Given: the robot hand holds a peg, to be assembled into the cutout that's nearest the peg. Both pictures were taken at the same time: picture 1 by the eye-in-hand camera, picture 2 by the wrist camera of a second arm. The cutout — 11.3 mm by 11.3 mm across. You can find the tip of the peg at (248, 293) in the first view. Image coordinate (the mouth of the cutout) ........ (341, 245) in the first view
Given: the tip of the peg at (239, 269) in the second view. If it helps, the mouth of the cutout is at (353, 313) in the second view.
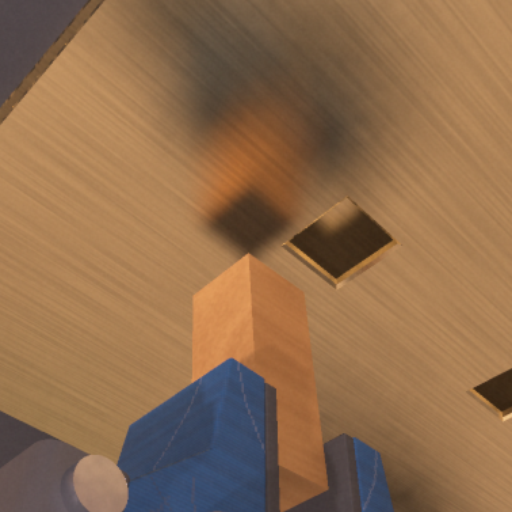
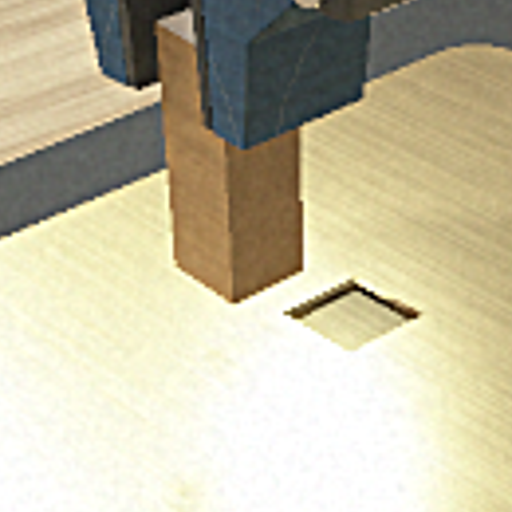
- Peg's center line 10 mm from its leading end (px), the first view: (251, 350)
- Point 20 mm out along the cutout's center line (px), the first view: (355, 351)
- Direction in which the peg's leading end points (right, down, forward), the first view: [-0.04, -0.75, 0.66]
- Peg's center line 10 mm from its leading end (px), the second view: (235, 194)
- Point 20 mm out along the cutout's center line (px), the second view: (347, 163)
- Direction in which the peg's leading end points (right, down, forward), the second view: [-0.05, 0.69, 0.72]
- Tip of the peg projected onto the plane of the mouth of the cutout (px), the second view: (243, 322)
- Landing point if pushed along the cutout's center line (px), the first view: (248, 257)

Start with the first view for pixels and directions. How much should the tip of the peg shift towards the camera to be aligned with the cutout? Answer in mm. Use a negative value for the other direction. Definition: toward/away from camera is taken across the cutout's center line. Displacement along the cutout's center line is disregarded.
1

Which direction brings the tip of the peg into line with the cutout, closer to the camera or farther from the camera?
Closer

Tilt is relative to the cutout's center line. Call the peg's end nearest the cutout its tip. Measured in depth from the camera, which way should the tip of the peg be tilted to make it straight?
Away from the camera

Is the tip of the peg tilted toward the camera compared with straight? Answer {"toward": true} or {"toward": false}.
{"toward": true}

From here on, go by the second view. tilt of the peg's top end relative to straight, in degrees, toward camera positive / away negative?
+2°

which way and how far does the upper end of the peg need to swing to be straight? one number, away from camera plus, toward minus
+2°

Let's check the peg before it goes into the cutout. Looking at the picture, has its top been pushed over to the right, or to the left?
Right

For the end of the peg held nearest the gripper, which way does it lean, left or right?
right
